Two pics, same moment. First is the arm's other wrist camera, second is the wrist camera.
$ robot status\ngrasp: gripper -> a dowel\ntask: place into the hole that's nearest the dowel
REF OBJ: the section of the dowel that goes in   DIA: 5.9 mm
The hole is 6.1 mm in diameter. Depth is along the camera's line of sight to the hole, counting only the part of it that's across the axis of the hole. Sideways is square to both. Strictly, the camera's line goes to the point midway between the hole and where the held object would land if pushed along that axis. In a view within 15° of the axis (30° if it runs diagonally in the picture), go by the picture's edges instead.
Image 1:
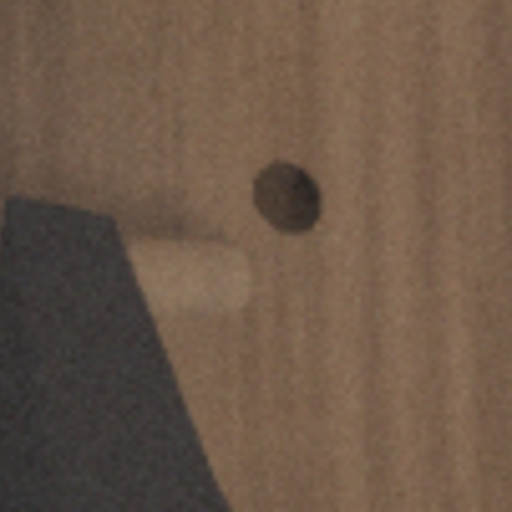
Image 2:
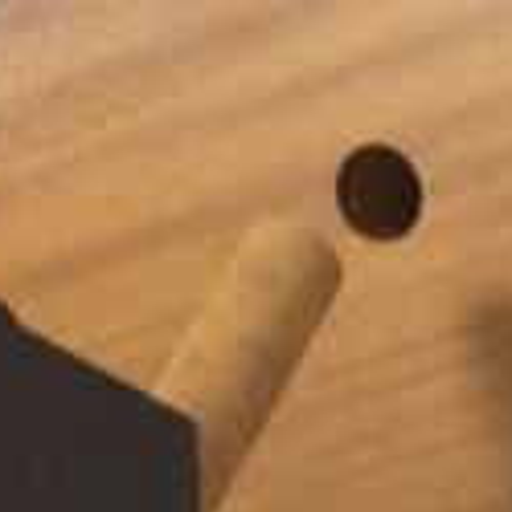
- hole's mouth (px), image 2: (378, 193)
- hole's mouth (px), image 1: (287, 197)
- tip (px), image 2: (299, 251)
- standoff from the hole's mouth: 15.6 mm
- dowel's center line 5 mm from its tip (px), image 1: (188, 275)

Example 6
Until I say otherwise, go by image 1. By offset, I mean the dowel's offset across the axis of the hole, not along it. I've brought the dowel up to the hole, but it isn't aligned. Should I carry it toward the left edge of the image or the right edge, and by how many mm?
The right edge, 1.8 mm

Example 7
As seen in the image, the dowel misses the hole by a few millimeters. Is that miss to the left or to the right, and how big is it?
To the left, 1.8 mm

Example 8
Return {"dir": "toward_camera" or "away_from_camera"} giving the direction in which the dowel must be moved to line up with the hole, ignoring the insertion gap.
{"dir": "toward_camera"}

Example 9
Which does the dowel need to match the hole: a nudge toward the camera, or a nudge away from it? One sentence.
It needs a nudge toward the camera.
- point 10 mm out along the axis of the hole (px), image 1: (271, 236)
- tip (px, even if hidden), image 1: (228, 273)
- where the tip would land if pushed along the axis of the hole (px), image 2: (414, 228)
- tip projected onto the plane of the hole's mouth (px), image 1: (256, 211)

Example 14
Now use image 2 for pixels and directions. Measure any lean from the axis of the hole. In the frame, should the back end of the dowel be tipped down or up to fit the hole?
up

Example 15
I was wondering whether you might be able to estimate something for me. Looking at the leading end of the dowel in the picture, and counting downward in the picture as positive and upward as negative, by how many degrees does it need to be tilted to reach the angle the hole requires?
+31°
